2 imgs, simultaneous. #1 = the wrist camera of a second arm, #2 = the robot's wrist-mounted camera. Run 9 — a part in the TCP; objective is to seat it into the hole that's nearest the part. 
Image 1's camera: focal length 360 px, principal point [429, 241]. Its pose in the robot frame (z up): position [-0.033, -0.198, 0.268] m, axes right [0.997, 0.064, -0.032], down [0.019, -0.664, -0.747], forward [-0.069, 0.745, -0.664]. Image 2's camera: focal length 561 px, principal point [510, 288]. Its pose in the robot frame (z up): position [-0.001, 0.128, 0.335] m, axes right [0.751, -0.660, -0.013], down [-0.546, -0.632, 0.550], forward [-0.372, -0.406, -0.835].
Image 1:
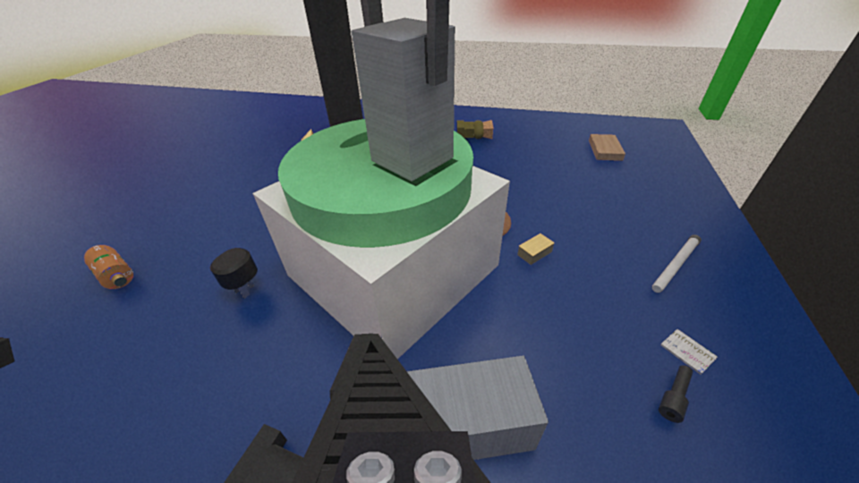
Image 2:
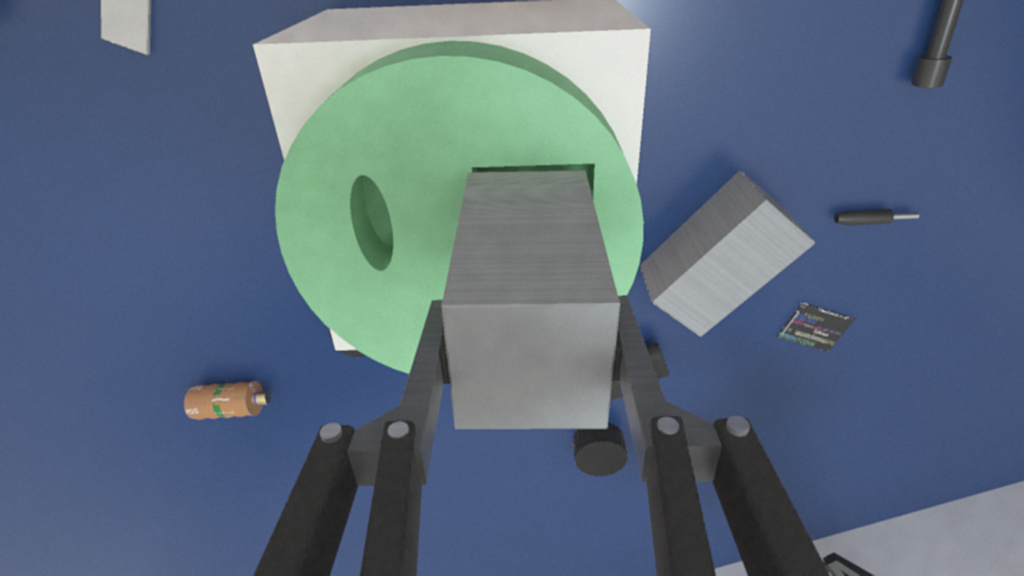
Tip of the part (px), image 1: [412, 159]
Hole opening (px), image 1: [415, 162]
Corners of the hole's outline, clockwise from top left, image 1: [372, 164], [415, 142], [458, 160], [415, 186]
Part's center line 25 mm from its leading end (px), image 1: [410, 128]
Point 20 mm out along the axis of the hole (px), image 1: [413, 138]
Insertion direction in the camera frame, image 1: [0.03, 0.75, 0.66]
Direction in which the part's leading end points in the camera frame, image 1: [0.03, 0.75, 0.66]
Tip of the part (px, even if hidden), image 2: [527, 223]
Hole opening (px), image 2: [534, 220]
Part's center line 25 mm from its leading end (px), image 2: [527, 254]
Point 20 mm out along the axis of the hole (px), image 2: [535, 244]
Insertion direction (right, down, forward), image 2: [0.01, -0.55, 0.83]
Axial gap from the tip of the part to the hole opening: 1.8 mm
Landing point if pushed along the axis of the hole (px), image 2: [526, 221]
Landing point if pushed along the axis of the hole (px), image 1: [412, 161]
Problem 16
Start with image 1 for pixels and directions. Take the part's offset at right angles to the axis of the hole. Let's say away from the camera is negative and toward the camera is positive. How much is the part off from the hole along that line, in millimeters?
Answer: -1.9 mm
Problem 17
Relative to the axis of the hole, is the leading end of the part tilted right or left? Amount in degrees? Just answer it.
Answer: 0°
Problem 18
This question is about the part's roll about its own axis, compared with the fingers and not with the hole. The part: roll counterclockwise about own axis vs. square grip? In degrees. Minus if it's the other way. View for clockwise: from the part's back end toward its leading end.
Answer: -1
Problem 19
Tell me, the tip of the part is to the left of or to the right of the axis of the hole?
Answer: Left
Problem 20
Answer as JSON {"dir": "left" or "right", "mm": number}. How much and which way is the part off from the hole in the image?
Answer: {"dir": "left", "mm": 2.1}
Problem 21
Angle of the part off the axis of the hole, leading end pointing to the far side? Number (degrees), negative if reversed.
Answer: 0
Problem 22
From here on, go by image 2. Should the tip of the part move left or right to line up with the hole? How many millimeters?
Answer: 2.9 mm right
